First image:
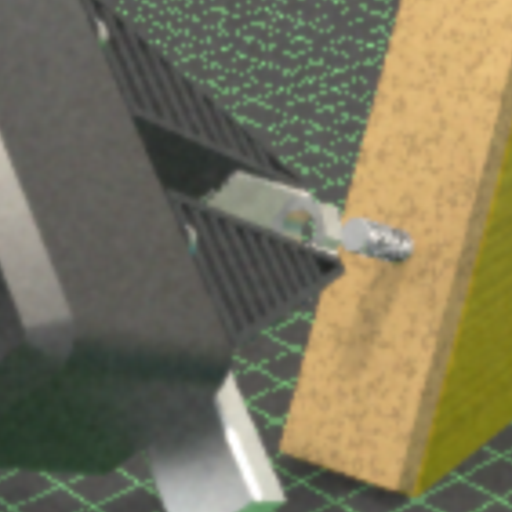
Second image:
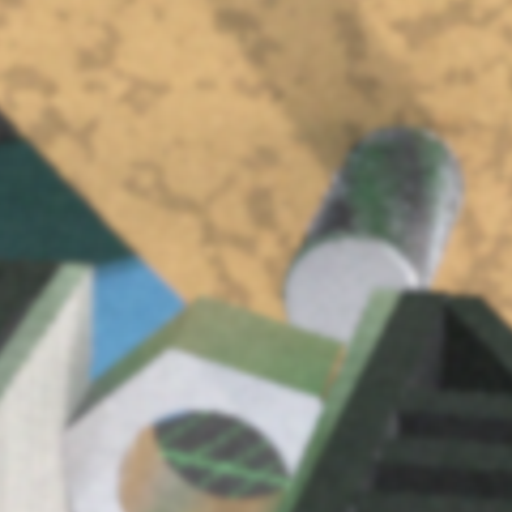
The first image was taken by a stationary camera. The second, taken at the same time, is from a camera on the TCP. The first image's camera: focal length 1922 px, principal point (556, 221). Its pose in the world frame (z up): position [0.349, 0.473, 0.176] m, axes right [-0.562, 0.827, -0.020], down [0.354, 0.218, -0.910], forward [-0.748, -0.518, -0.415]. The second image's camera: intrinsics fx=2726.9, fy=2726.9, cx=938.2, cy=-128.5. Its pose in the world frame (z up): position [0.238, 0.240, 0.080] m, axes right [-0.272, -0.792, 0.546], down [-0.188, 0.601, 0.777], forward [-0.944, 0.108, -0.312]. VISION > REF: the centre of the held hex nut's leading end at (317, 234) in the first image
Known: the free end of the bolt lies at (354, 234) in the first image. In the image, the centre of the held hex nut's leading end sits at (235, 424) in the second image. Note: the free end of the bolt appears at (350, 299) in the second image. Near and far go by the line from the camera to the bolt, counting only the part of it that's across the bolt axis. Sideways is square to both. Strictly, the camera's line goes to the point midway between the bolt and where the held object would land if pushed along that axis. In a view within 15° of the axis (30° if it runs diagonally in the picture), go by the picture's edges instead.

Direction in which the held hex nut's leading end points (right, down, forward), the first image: [0.47, 0.16, 0.87]
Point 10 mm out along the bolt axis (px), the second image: (303, 405)
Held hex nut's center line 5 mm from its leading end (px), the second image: (205, 487)
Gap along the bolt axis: 12.0 mm
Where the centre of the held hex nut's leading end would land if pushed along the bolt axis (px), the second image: (299, 295)
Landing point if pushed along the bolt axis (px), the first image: (359, 245)
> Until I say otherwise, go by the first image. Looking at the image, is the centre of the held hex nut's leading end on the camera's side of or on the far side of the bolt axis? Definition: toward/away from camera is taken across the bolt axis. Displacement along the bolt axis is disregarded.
Camera's side
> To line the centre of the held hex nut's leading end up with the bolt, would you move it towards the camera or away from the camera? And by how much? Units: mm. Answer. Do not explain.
Away, 1.5 mm
